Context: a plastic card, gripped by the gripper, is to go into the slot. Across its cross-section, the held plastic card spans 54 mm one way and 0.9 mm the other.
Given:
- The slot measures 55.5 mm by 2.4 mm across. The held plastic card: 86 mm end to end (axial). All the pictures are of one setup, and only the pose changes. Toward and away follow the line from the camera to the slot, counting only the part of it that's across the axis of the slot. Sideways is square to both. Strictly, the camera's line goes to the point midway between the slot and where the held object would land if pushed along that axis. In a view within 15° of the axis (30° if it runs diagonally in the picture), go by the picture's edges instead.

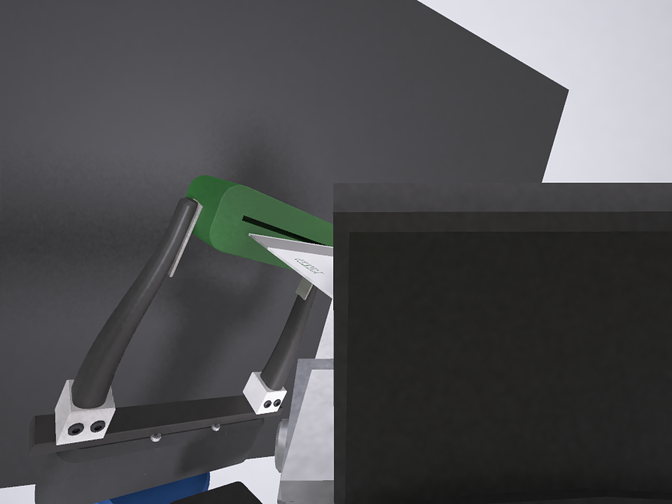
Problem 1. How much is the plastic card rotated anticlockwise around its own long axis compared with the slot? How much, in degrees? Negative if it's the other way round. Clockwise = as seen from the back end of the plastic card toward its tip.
+10

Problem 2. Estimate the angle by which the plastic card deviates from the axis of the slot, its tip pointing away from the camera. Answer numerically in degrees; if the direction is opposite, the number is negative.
+12

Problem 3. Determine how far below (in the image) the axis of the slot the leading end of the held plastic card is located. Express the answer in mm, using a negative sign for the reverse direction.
+1

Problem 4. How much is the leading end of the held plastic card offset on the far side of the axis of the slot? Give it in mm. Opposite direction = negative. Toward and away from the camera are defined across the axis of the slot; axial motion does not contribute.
+4

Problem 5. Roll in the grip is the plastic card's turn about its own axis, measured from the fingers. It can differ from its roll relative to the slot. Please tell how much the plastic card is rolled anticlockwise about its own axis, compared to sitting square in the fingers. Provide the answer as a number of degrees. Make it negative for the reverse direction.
-19
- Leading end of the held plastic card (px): [302, 242]
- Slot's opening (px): [291, 235]

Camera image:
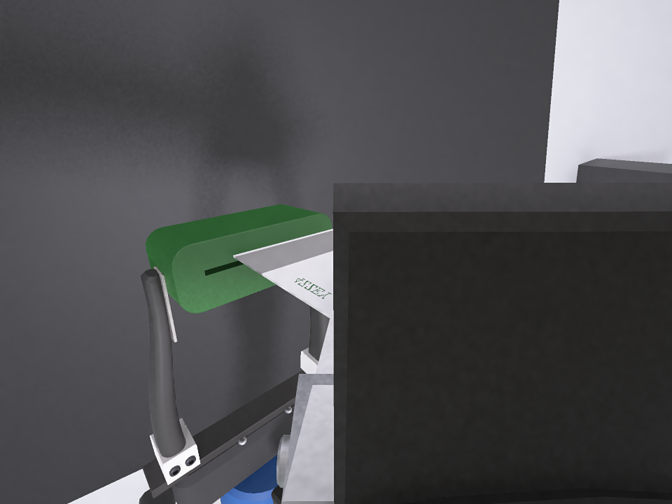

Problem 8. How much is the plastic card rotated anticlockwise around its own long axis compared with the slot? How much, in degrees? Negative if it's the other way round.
0

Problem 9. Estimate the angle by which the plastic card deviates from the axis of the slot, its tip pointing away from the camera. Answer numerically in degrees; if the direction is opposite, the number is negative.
+1

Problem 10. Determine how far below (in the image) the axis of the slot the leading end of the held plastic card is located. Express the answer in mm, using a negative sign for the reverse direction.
-10

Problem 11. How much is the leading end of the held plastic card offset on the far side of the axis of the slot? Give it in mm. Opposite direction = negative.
+7

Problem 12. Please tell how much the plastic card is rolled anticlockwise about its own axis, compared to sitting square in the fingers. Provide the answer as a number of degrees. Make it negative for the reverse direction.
0
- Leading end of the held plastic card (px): [287, 241]
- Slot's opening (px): [264, 255]

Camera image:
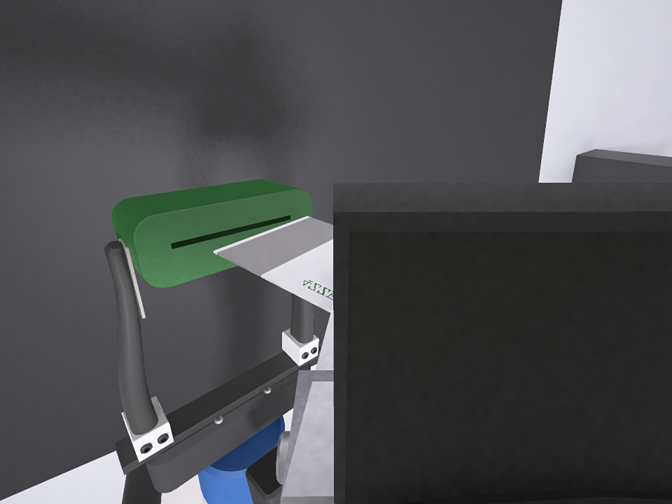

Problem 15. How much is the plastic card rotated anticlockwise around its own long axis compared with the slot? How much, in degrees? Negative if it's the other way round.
-1

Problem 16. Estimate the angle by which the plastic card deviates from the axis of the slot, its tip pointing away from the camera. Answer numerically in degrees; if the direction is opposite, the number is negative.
-14

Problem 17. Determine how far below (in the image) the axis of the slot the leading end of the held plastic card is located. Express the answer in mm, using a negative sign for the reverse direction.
-5

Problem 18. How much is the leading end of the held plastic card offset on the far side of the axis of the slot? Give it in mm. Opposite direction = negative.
+7

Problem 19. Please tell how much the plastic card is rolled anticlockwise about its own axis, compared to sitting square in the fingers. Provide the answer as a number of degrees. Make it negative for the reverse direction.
+1
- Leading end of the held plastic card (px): [266, 231]
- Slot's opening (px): [238, 230]

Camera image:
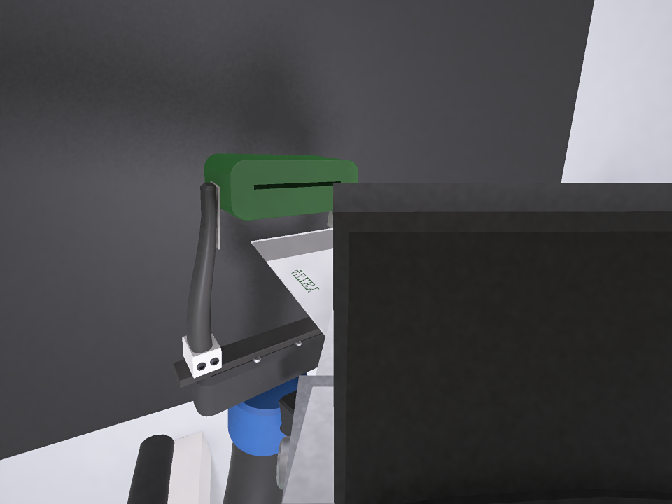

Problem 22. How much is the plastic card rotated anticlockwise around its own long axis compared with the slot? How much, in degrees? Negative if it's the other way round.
+5

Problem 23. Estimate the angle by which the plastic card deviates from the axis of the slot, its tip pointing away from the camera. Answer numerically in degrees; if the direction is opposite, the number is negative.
+10

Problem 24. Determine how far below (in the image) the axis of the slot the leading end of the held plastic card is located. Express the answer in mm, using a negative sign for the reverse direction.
+22

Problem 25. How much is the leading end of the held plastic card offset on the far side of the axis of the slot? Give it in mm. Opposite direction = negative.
-5

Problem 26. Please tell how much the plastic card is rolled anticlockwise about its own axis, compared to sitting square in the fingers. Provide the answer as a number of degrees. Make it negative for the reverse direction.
0
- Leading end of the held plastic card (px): [306, 232]
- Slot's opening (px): [301, 185]

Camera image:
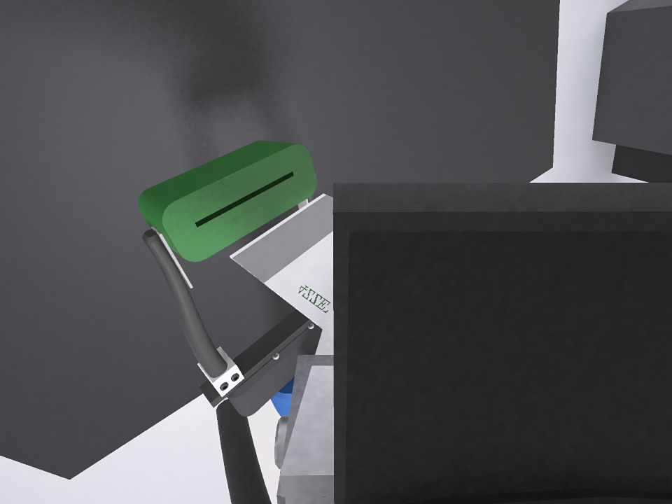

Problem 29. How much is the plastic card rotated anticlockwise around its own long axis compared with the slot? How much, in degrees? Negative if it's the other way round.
+3

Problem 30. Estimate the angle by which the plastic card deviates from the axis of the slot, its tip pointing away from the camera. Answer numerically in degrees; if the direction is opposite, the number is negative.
-5

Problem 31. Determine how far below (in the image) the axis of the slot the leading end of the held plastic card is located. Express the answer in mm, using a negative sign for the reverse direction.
+6

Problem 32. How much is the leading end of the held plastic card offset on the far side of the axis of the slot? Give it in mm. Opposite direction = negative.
+7

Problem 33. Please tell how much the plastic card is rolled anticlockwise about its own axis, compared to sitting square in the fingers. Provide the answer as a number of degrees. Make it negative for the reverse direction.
+20
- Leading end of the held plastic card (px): [280, 222]
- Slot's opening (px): [248, 197]

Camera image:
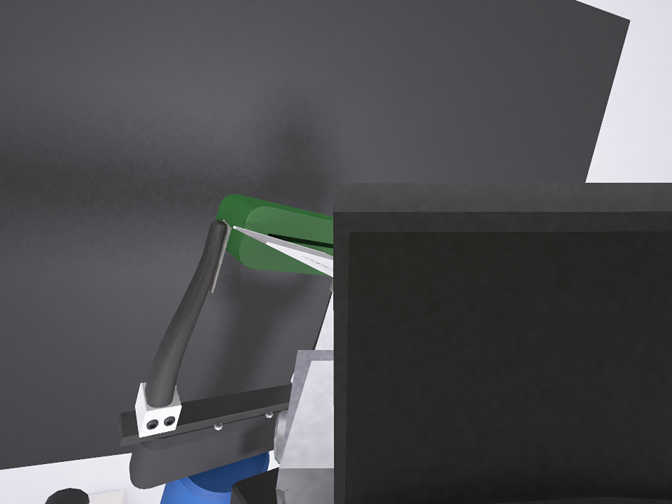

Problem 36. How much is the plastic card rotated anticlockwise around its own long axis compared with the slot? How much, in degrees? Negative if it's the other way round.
-7

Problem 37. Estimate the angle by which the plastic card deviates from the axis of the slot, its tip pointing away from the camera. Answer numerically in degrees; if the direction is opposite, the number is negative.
-6

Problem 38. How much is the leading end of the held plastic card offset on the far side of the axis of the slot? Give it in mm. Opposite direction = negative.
-20

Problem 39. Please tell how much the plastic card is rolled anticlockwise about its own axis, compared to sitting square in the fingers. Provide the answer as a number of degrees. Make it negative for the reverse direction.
-28
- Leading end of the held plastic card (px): [284, 241]
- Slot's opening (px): [316, 243]

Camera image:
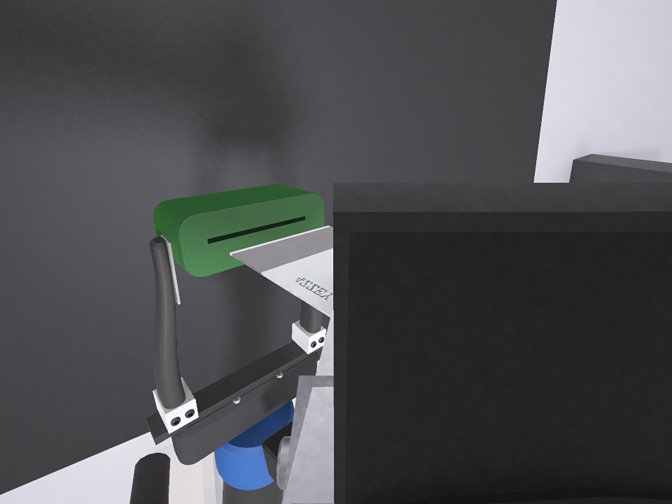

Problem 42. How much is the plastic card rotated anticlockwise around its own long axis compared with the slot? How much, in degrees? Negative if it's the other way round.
0

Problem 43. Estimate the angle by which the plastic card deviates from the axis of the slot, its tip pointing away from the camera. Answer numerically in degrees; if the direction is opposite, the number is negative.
0

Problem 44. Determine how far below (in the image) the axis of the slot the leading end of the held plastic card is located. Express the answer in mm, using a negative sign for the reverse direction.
0

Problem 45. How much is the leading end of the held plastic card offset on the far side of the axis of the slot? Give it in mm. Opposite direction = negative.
0

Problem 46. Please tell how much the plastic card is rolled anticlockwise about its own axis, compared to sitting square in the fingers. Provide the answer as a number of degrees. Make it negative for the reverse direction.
0
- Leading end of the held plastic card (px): [284, 238]
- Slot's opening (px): [261, 228]

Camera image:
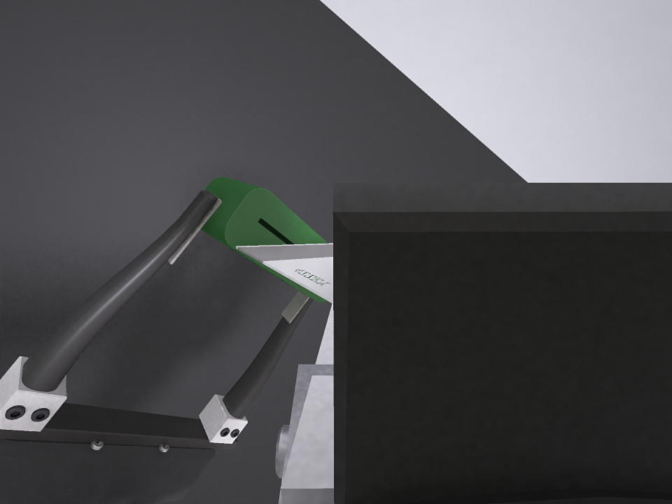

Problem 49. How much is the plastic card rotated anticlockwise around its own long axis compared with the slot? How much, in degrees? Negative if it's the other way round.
+33

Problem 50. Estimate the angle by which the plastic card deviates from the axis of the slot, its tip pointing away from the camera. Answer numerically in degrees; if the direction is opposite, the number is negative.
+6

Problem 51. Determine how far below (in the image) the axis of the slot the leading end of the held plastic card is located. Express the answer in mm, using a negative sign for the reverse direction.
0

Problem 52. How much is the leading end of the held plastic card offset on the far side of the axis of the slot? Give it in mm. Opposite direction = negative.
-8

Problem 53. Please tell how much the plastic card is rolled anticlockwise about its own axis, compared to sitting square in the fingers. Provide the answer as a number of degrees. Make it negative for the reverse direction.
-12
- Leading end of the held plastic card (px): [290, 245]
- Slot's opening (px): [297, 249]
